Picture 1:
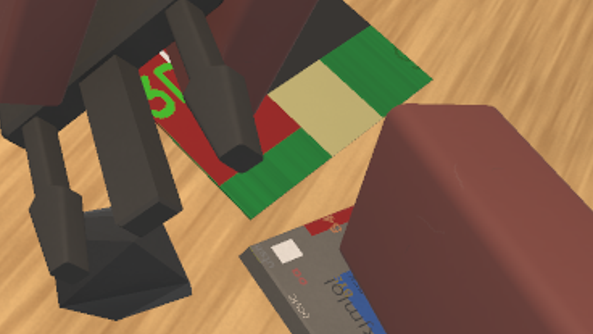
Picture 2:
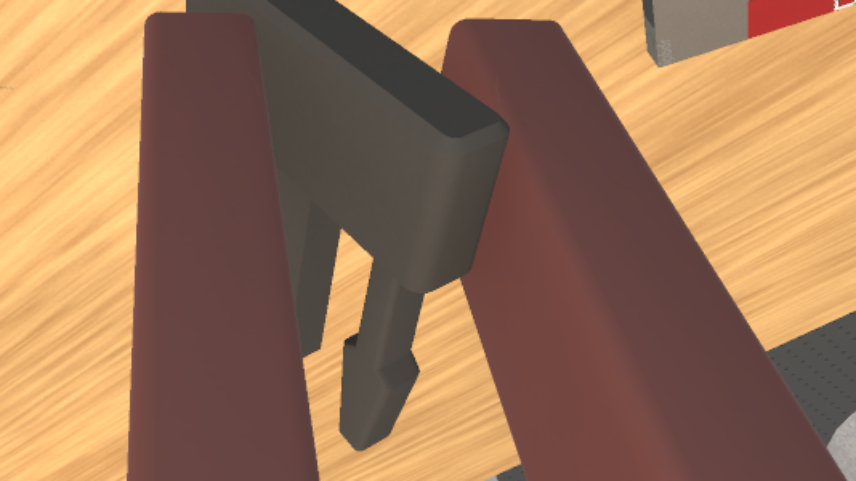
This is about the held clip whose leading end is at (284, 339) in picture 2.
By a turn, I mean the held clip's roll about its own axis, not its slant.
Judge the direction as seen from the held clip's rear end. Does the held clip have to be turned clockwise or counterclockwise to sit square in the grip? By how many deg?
31.3 degrees clockwise
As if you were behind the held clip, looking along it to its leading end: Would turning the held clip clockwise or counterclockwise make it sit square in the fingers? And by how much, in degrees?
31.3 degrees clockwise
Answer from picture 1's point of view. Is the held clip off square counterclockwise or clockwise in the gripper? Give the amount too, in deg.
31.3 degrees clockwise
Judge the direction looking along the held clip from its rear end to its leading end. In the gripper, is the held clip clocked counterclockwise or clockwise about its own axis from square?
counterclockwise
